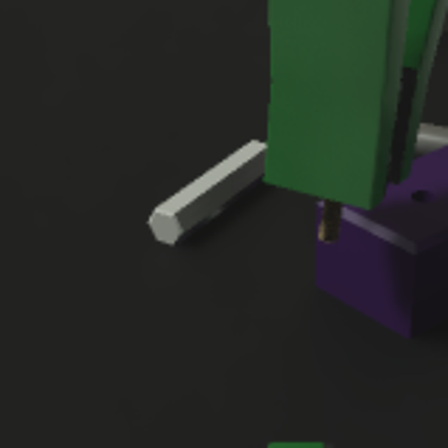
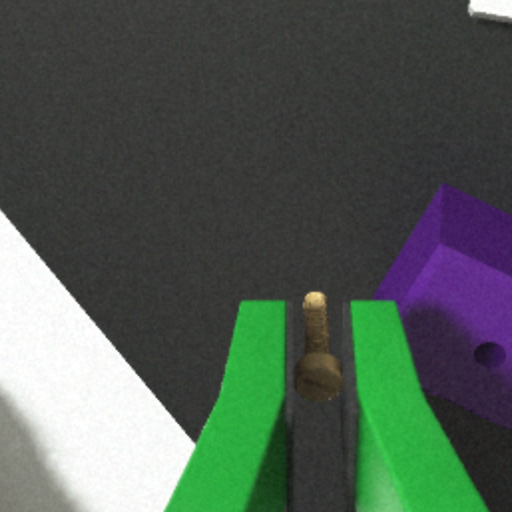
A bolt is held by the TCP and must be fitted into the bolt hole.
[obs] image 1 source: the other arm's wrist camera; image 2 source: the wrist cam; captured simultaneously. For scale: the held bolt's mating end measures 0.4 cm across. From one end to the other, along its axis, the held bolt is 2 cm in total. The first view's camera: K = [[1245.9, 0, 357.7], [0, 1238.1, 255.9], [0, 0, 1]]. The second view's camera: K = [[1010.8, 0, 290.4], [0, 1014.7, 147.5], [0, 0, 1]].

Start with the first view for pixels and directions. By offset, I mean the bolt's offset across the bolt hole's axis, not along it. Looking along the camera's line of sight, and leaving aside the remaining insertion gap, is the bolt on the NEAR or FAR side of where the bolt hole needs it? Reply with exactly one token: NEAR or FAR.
NEAR
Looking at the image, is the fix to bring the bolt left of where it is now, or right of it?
The fix is to bring it right.
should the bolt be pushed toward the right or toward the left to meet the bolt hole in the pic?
toward the right
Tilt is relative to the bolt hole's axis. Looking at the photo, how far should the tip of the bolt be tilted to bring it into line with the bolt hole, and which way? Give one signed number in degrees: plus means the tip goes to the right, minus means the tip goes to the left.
6°
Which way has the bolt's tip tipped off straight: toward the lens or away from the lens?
Toward the lens, by 8°.
